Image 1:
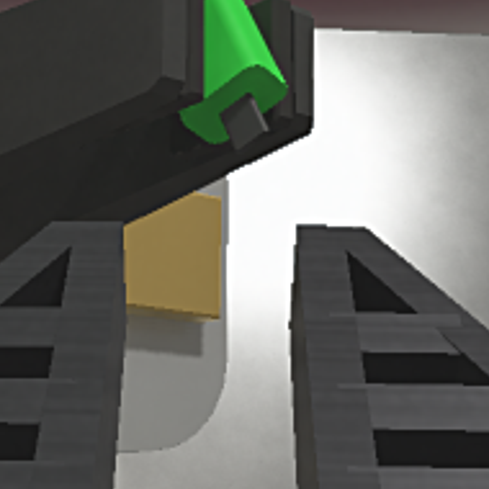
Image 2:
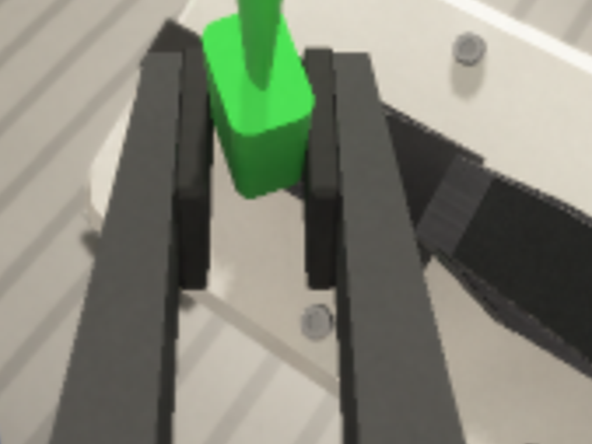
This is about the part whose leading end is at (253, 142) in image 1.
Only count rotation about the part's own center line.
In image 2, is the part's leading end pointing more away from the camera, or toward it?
Away
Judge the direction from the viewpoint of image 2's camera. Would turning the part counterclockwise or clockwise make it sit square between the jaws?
Clockwise
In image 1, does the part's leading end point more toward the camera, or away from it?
Toward
